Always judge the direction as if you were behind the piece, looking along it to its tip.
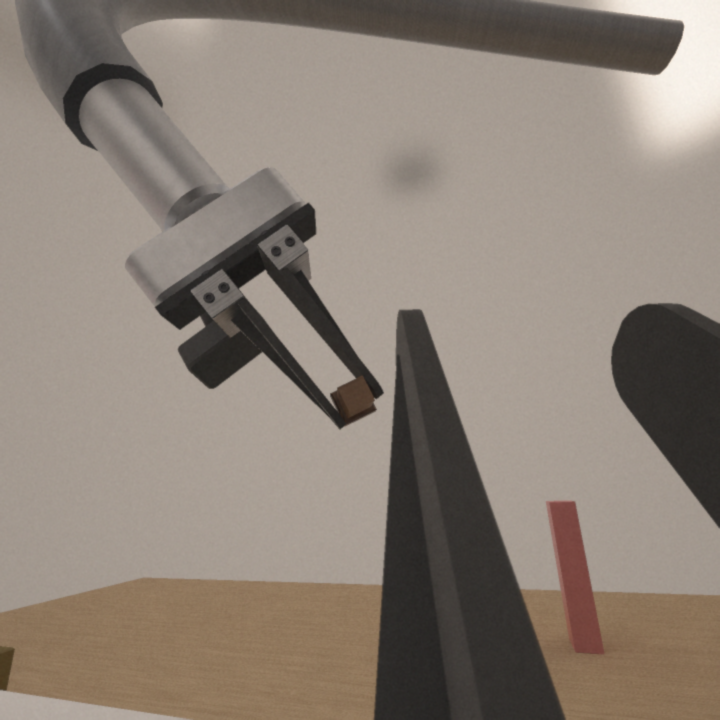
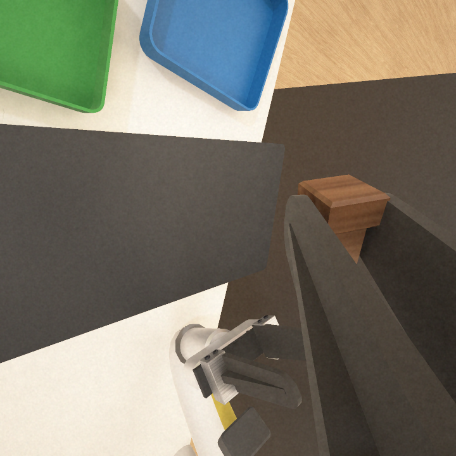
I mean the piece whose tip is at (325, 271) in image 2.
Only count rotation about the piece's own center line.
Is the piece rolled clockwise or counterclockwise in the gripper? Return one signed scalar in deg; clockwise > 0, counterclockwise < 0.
-13.2
